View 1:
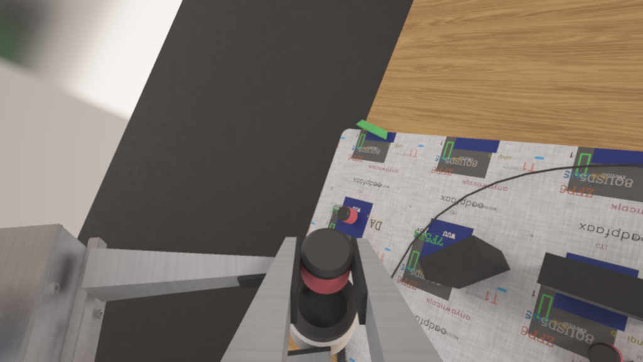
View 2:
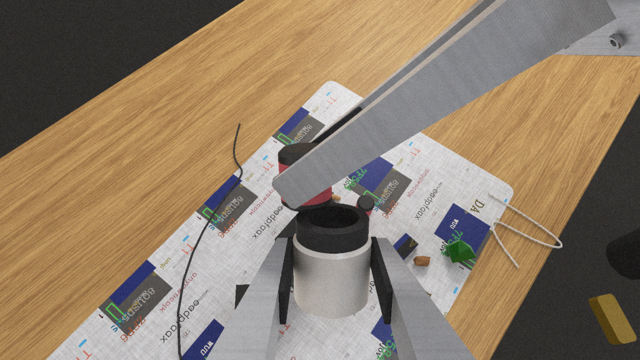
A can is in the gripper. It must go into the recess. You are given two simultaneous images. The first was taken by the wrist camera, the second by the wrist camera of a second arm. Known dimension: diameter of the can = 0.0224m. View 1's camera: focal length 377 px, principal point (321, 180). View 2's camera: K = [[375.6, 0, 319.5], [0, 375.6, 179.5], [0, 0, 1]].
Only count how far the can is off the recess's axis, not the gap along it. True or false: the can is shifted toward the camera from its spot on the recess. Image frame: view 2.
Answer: False

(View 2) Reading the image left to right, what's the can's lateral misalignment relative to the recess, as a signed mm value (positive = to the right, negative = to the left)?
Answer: -11.4 mm

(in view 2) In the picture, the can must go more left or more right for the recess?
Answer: More right

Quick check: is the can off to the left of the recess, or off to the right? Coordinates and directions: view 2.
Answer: It's off to the left.

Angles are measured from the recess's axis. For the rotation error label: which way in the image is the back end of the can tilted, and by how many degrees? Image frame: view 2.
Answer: Left, 2°

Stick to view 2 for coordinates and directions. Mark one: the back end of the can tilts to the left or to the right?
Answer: left

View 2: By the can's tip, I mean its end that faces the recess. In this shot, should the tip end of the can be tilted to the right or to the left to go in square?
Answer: It should be tilted to the left.
